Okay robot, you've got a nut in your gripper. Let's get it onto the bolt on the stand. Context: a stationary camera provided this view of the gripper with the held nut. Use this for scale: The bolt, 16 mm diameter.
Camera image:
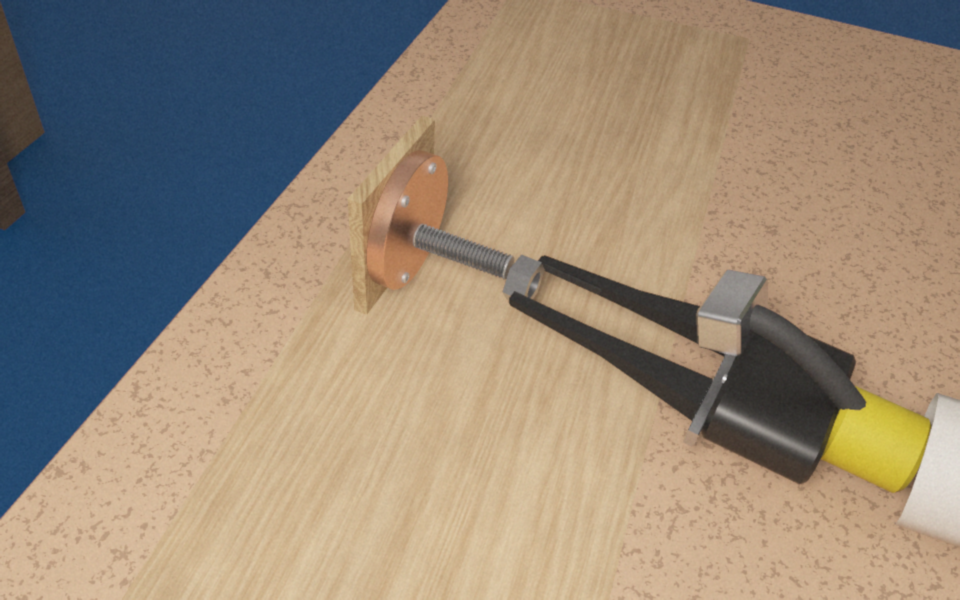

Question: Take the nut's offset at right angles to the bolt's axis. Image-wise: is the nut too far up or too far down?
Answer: Too far down

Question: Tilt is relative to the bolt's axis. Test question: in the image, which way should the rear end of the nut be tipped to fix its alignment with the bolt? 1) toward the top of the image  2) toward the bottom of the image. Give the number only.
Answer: 1

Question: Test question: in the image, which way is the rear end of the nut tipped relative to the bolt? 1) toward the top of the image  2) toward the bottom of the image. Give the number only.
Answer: 2

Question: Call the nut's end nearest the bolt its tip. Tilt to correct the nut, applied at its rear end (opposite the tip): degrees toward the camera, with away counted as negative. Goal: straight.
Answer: -3°

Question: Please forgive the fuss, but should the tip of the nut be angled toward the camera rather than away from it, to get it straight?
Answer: Yes
